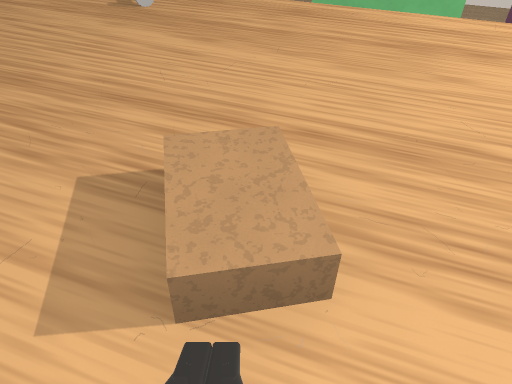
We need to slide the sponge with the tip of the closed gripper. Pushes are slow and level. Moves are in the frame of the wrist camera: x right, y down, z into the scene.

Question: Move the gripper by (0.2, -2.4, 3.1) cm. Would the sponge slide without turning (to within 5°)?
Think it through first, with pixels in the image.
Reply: The push goes from (212, 370) to (226, 264).
In the image, it goes mostly up.
The center of mass is at (236, 206). Projected to the push's height, it's at (236, 200).
The push's line passes through the center of mass.
Pushing up, through the center of mass, slides it with almost no turn.
Answer: Yes.

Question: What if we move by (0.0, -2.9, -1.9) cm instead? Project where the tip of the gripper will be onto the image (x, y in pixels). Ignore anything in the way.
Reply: (204, 282)

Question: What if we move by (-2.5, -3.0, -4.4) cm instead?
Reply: (36, 317)

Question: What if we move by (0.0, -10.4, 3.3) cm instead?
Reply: (222, 49)

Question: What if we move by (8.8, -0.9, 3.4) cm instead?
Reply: (457, 305)
